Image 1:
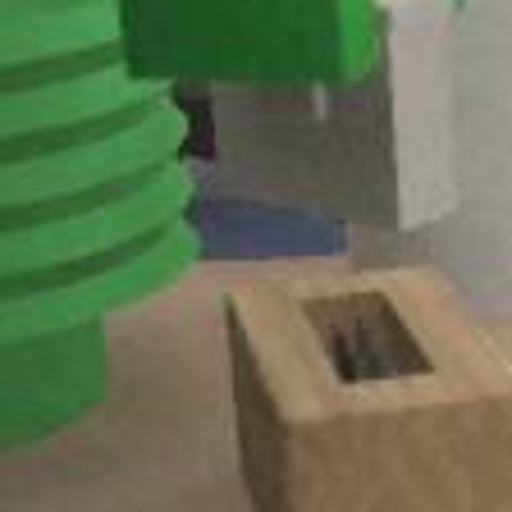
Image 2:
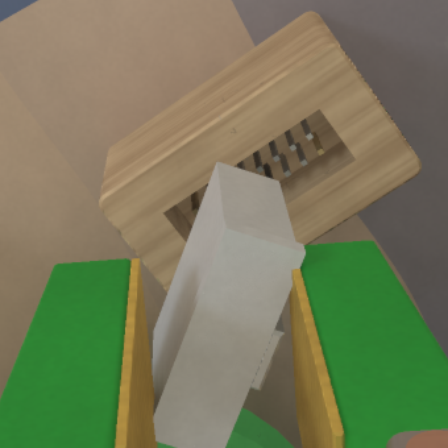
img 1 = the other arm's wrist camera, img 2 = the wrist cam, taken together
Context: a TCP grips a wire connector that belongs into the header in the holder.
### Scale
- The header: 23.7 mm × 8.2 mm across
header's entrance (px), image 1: (363, 334)
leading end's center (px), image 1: (336, 205)
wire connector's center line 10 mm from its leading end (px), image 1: (329, 98)
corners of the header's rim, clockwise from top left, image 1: (297, 300), (382, 289), (437, 372), (342, 384)
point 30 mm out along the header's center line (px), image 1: (340, 3)
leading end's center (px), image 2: (214, 256)
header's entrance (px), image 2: (258, 186)
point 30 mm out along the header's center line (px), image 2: (284, 304)
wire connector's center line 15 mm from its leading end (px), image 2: (220, 322)
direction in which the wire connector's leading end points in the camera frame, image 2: [0.04, -0.29, 0.96]
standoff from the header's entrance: 10 mm
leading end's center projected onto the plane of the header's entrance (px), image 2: (211, 221)
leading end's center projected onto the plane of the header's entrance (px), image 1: (344, 309)
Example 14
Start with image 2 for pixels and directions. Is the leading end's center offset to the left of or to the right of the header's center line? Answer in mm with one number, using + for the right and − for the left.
-7
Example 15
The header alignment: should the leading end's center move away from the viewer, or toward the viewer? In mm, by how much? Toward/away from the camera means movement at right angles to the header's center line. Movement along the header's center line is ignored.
toward, 4 mm
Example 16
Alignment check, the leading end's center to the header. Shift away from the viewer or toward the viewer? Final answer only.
toward
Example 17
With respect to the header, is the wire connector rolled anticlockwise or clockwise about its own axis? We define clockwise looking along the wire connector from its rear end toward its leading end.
anticlockwise
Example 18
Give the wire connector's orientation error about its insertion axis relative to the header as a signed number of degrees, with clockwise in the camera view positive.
-35°
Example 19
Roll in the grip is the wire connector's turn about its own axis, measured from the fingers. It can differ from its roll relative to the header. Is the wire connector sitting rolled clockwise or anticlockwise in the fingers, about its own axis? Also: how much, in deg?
clockwise, 24 deg
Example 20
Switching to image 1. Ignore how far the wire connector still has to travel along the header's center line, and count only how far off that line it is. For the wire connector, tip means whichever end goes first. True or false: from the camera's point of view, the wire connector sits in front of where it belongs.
False
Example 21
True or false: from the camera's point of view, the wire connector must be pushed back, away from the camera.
False
